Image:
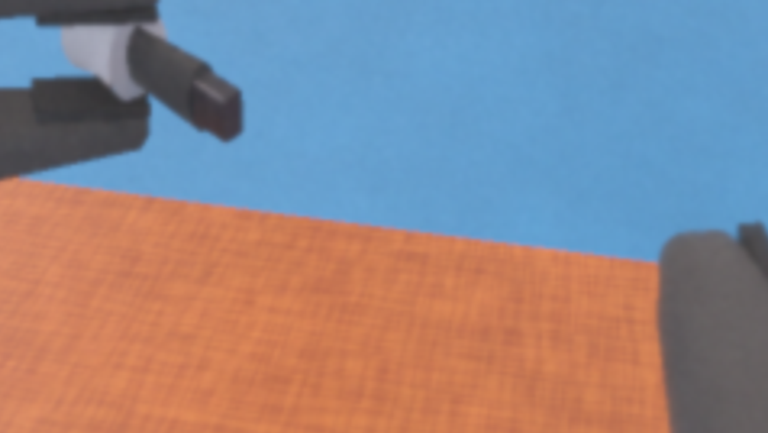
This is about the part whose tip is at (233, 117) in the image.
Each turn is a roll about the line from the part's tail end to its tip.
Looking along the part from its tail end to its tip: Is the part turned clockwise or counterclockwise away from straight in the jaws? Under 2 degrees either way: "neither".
clockwise
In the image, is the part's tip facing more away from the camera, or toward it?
toward
